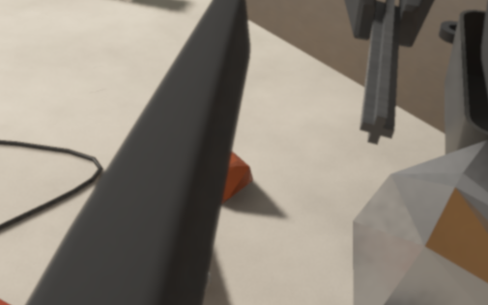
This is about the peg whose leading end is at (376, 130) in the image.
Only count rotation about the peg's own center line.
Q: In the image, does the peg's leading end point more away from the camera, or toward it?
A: toward
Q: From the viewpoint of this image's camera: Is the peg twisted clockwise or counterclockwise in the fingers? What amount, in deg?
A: 7.2° clockwise
